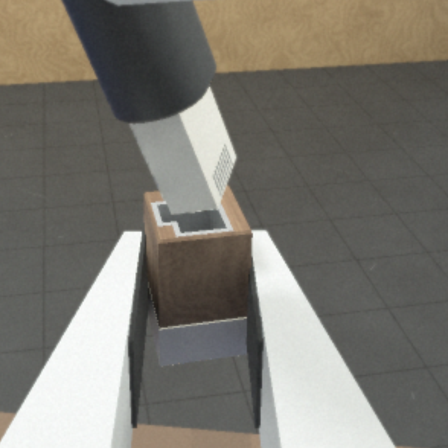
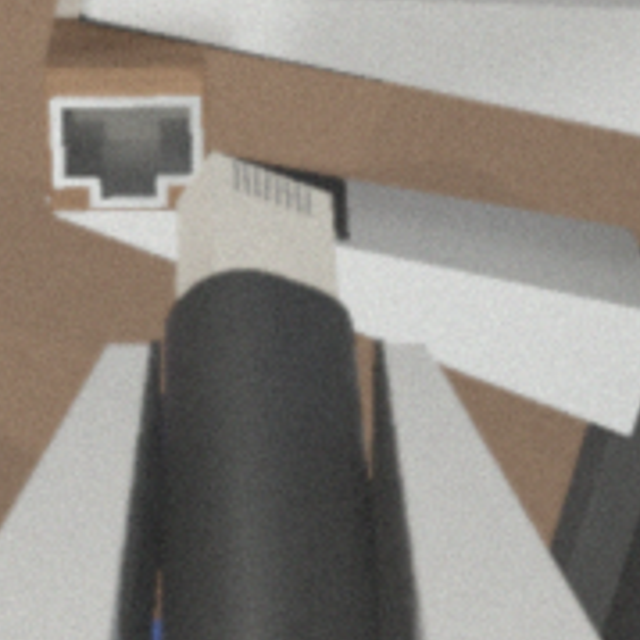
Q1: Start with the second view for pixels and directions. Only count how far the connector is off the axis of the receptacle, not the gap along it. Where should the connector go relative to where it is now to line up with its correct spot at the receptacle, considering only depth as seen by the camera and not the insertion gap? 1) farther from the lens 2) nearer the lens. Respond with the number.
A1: 2

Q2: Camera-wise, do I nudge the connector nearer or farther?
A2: nearer

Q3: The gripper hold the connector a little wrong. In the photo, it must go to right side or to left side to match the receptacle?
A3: Left side

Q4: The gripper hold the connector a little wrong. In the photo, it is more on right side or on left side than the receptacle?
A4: Right side

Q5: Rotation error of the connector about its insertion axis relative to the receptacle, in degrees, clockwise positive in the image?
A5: +27

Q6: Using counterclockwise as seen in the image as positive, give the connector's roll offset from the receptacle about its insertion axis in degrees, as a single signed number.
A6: -27

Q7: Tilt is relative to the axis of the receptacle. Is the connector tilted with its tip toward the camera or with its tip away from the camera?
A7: It's tilted 20° with its tip toward the camera.

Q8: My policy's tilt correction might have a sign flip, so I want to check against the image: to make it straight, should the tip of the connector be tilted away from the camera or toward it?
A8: The tip should be tilted away from the camera.

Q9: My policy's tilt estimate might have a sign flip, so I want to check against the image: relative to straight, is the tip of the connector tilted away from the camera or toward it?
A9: The tip is tilted toward the camera.
